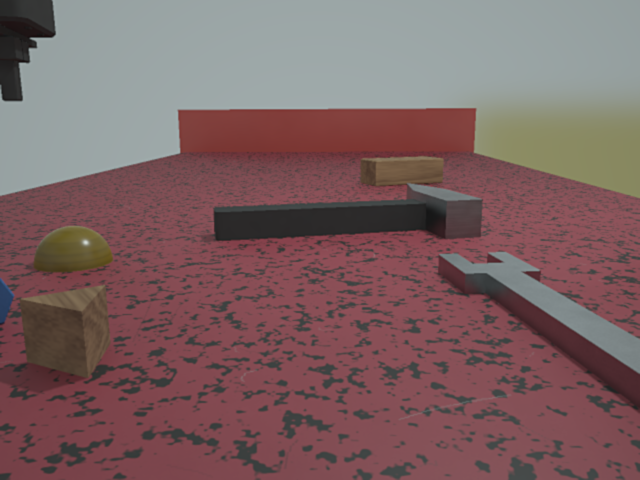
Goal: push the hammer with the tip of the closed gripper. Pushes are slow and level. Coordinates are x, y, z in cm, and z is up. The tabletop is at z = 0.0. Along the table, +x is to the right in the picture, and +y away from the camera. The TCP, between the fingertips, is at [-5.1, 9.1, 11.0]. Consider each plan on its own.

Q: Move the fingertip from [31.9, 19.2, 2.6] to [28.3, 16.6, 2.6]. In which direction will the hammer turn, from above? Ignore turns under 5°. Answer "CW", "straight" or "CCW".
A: straight

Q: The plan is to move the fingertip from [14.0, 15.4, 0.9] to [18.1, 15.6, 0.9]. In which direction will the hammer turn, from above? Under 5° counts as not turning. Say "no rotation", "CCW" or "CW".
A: no rotation

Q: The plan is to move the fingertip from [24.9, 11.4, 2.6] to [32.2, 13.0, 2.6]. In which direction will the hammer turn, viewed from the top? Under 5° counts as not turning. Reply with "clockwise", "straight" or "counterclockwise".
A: counterclockwise

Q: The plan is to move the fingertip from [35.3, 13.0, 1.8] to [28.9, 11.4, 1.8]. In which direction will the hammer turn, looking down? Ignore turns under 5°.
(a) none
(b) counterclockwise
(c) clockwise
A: c

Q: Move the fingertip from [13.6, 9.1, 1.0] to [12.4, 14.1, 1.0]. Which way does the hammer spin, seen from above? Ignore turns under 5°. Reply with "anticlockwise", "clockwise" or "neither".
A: clockwise

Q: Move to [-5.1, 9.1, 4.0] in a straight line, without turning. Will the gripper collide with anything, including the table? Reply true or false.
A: false

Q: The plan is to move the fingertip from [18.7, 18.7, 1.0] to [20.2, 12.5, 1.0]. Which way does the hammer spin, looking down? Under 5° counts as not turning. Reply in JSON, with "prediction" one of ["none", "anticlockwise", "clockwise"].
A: {"prediction": "anticlockwise"}

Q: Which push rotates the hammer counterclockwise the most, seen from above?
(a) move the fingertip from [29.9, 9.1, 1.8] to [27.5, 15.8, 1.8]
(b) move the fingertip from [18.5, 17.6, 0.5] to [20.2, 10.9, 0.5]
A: (b)

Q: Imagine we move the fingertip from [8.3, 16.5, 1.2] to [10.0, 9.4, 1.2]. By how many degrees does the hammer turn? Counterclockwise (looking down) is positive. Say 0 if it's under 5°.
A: 14

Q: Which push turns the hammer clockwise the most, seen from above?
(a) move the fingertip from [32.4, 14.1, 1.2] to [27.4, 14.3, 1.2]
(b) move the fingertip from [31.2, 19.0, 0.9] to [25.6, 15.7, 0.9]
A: (a)

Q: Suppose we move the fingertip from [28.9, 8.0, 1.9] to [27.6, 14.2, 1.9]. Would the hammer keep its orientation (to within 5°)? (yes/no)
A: yes

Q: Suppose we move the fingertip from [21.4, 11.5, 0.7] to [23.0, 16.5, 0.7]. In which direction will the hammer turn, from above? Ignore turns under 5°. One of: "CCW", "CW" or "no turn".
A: CW
